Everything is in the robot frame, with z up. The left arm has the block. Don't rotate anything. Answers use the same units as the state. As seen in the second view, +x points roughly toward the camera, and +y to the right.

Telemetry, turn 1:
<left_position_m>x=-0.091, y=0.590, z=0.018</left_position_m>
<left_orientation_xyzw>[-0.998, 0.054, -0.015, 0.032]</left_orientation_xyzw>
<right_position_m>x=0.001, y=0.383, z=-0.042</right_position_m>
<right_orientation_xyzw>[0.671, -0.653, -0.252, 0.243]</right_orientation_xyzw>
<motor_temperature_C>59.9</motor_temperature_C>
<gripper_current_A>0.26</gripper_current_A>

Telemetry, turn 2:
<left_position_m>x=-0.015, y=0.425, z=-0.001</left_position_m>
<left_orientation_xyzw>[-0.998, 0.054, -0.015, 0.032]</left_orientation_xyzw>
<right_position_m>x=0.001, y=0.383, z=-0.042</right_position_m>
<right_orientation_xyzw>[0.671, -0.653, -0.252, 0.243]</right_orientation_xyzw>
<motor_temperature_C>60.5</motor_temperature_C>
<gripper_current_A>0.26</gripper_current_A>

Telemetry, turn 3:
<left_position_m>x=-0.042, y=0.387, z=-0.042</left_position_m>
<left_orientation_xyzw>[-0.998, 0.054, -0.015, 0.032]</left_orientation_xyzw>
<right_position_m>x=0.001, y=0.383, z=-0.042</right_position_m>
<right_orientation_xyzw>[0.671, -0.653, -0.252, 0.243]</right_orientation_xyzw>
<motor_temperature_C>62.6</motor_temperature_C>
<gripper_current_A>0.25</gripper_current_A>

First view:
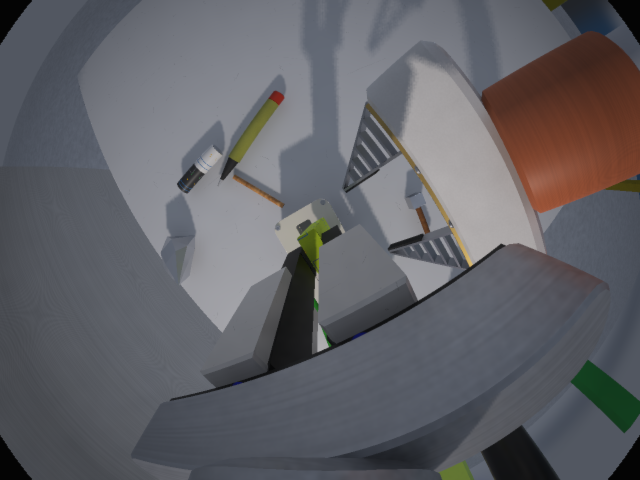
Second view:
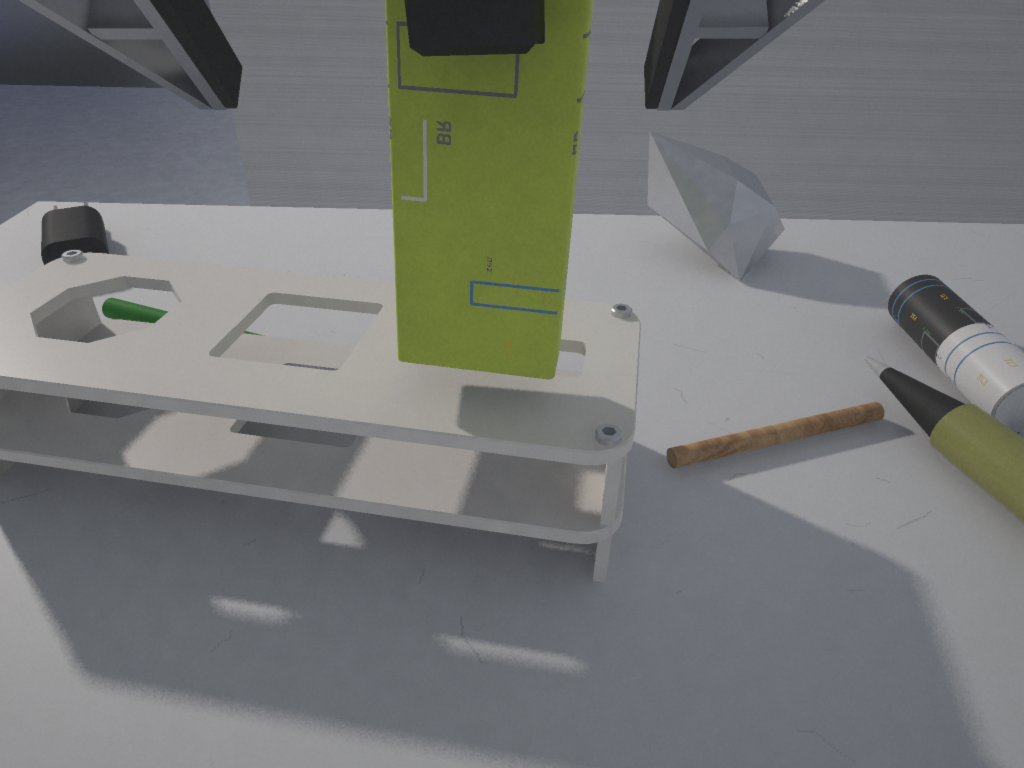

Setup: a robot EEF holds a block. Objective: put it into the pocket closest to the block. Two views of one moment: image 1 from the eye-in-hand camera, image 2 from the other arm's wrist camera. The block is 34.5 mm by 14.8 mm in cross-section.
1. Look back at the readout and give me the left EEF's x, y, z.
x=-0.042, y=0.387, z=-0.042
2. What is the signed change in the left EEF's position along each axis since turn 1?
x=0.049, y=-0.203, z=-0.060
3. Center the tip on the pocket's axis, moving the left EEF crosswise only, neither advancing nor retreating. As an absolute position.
x=-0.057, y=0.393, z=-0.042
